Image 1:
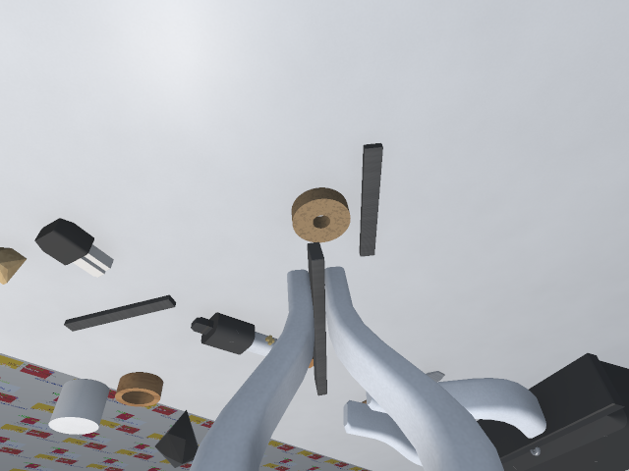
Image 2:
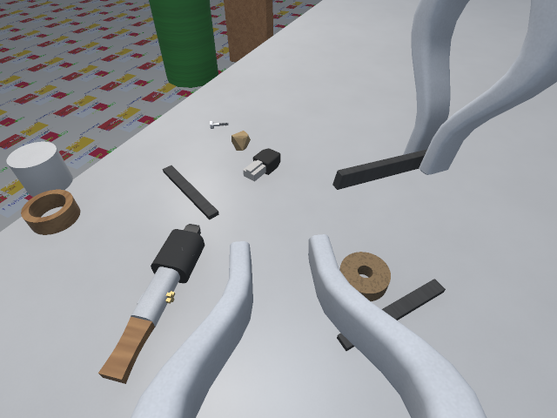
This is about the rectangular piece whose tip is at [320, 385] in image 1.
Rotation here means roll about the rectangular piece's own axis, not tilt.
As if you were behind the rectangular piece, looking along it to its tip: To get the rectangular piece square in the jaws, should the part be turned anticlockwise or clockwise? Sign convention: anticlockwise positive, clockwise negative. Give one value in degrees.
-5
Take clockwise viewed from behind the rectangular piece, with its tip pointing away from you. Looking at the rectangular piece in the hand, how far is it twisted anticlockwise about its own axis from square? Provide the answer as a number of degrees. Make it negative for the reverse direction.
5
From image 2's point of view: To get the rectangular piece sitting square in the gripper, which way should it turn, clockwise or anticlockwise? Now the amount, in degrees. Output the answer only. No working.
anticlockwise, 5°
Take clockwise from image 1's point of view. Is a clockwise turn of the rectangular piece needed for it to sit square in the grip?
yes
